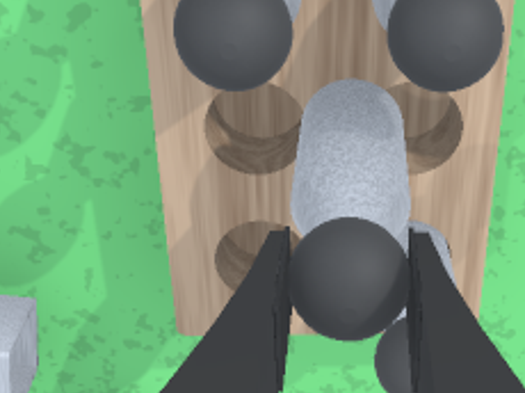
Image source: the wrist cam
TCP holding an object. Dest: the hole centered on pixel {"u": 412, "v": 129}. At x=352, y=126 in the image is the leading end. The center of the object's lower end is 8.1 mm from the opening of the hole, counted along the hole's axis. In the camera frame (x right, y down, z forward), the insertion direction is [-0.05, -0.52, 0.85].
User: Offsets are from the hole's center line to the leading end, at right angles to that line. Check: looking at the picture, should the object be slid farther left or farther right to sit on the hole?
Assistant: Farther right
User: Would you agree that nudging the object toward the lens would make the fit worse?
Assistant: Yes
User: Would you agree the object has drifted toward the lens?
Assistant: Yes
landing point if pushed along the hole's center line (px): x=351, y=113
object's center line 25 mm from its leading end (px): x=351, y=172
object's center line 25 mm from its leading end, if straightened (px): x=356, y=172
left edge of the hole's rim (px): x=362, y=137
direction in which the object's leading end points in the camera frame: [0.00, -0.52, 0.86]
